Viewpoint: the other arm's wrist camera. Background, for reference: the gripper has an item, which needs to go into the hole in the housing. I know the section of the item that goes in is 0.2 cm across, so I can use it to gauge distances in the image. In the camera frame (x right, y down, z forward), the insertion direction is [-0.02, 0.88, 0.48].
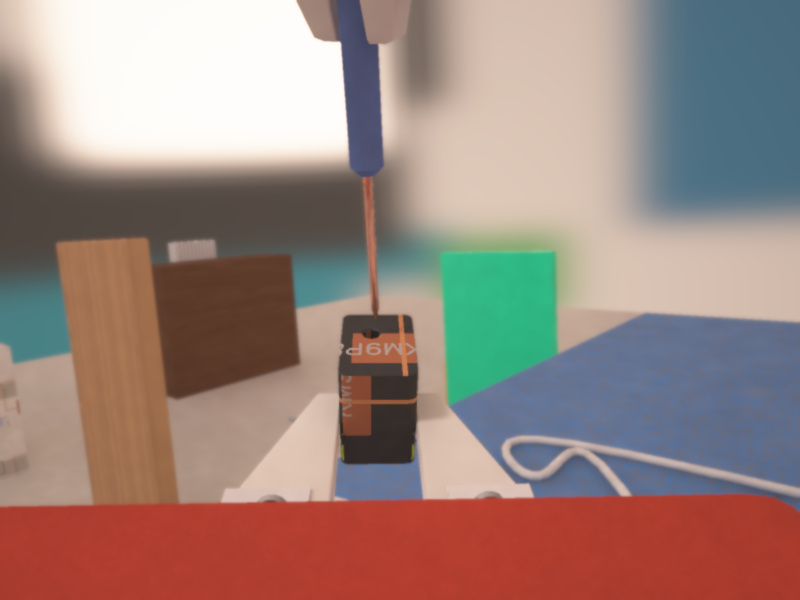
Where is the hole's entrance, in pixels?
[371, 333]

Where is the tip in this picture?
[375, 318]

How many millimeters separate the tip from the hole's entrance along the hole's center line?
4.0 mm

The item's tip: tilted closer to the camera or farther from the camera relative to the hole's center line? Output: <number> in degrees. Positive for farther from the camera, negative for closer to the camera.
1

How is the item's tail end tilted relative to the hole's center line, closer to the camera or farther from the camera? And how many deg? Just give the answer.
Closer, 1°

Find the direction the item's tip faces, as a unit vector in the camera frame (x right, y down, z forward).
[0.03, 0.87, 0.49]

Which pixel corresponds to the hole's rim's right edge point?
[380, 333]

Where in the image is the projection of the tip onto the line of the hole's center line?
[371, 320]

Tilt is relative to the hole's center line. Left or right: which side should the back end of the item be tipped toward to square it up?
Right

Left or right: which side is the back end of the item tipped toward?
Left

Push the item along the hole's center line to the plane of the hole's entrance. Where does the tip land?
[375, 332]

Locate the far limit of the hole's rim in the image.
[371, 328]

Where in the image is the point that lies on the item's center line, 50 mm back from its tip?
[363, 119]
